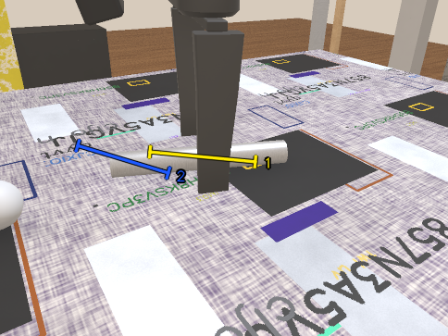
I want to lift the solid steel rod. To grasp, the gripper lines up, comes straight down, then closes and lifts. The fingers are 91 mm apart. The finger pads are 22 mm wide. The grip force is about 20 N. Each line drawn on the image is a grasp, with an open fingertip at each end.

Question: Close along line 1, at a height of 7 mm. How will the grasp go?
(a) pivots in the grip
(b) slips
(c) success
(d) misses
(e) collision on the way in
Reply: e
